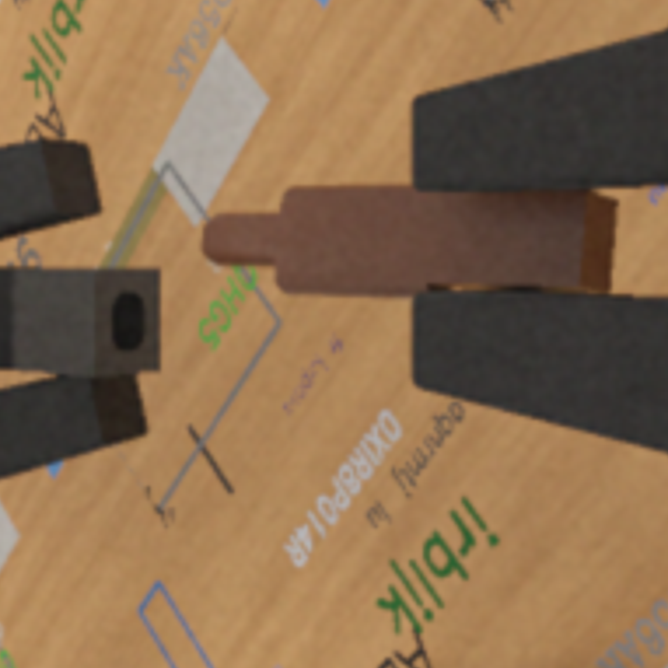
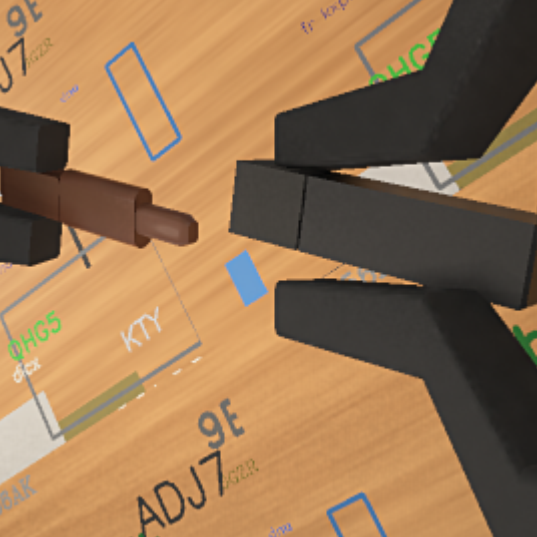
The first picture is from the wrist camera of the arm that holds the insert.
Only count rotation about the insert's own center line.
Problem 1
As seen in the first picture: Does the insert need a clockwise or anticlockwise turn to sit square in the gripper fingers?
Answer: anticlockwise
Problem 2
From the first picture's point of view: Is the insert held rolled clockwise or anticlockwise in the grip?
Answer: clockwise
